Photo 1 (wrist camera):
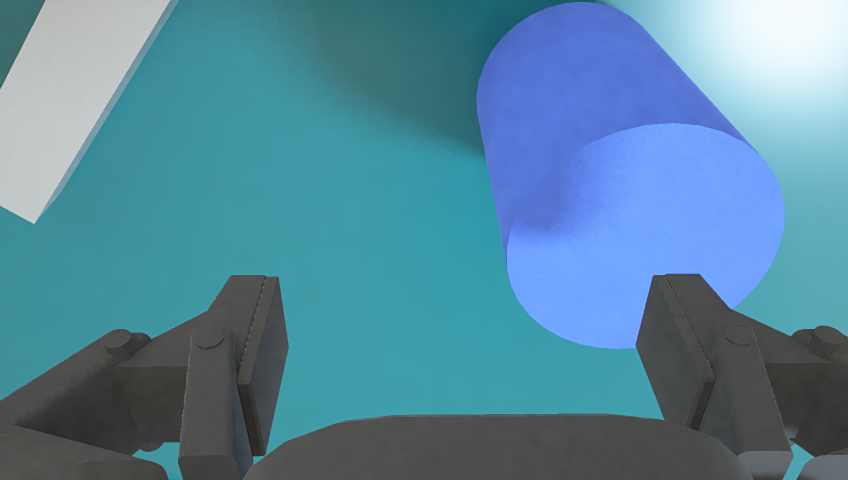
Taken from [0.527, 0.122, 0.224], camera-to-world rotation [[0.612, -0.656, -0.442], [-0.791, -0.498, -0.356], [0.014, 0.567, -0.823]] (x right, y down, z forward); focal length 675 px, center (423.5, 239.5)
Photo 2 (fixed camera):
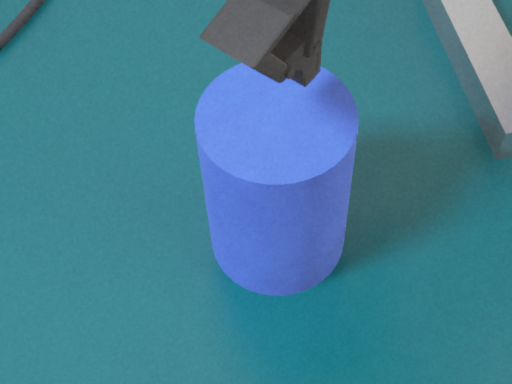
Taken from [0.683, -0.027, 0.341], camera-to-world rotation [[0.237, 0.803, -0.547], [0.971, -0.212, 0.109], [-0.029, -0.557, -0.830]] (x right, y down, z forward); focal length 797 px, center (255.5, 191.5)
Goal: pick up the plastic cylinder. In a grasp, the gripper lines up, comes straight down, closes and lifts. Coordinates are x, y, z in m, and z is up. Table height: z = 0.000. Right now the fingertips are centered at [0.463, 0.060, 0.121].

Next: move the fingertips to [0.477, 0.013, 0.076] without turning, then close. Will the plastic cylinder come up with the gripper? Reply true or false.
true

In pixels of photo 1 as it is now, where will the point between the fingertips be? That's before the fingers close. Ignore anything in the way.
[619, 253]

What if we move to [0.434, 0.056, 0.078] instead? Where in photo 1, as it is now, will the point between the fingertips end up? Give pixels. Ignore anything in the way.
[397, 281]
